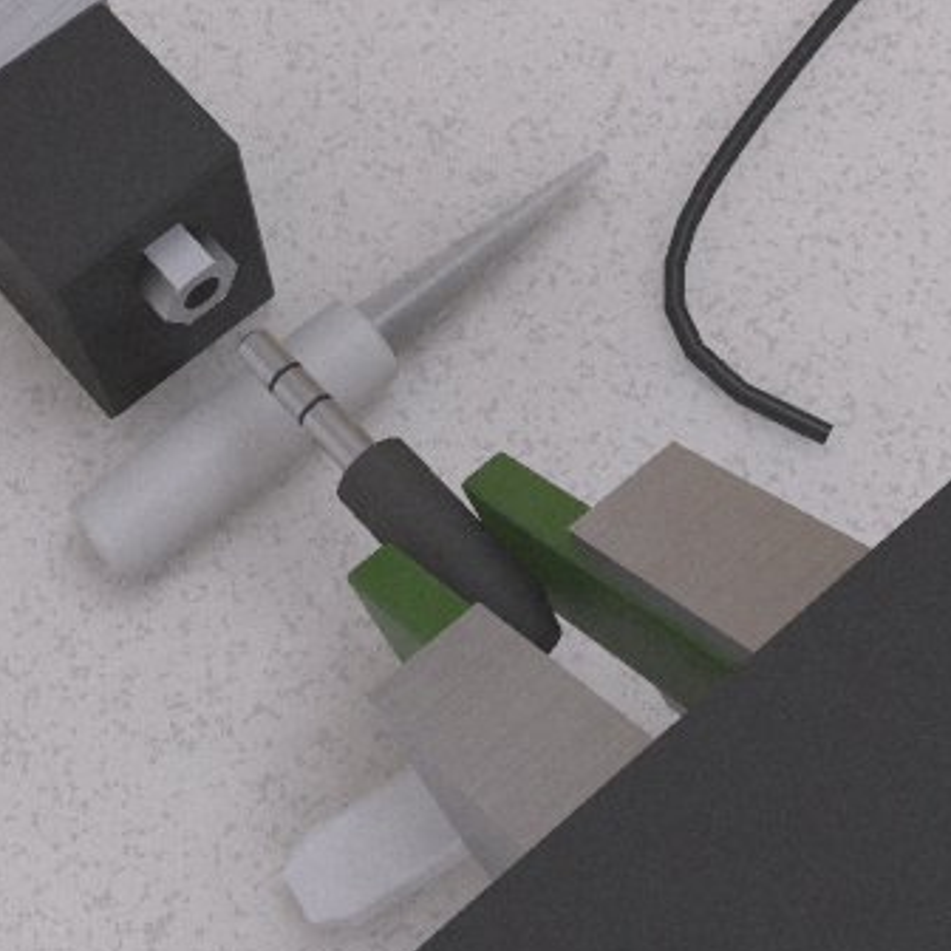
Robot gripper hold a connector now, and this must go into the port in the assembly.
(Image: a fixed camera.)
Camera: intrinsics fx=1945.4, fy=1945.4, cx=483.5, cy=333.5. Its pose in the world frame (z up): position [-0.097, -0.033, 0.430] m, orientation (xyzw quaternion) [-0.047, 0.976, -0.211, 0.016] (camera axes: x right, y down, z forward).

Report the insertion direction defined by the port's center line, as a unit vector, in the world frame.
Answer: [0.73, -0.68, 0.00]
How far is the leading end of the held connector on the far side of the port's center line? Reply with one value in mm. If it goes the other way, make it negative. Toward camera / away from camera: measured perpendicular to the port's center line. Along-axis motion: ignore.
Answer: 2
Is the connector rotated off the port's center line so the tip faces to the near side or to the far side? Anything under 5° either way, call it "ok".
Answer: Far side
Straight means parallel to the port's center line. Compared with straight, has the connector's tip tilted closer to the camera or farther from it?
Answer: Farther from the camera.
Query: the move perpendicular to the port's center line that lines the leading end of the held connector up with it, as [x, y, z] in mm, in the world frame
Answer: [0.7, 0.7, 2.2]
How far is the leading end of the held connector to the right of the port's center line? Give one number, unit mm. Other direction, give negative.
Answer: 1
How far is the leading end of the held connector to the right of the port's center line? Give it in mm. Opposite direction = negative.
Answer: 1
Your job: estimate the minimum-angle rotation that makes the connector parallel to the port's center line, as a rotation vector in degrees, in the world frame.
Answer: [-6, -6, 1]
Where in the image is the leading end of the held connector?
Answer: (250, 341)
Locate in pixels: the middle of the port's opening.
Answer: (202, 293)
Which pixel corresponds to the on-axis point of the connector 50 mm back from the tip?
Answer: (458, 562)
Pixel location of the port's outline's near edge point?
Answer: (195, 286)
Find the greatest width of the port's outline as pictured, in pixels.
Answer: 44 px
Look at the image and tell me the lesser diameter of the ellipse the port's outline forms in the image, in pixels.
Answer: 19 px
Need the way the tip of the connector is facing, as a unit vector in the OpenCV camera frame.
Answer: [-0.64, -0.62, 0.45]
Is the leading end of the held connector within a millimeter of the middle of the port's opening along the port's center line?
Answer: No
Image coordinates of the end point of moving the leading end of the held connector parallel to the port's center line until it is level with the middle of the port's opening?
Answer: (209, 295)
